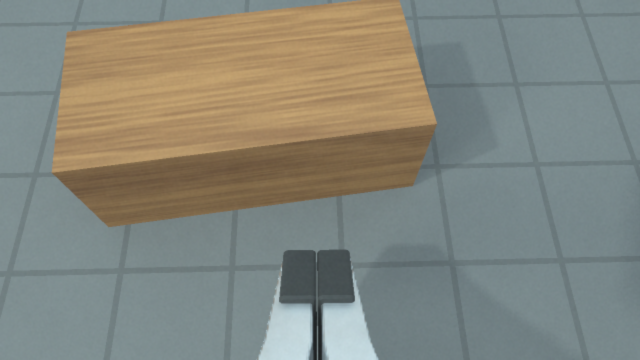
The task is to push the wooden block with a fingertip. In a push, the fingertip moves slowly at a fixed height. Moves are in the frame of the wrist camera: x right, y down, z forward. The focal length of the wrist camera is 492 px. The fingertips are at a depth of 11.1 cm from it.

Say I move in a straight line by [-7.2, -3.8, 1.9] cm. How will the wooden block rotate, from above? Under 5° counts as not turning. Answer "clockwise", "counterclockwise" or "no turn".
clockwise
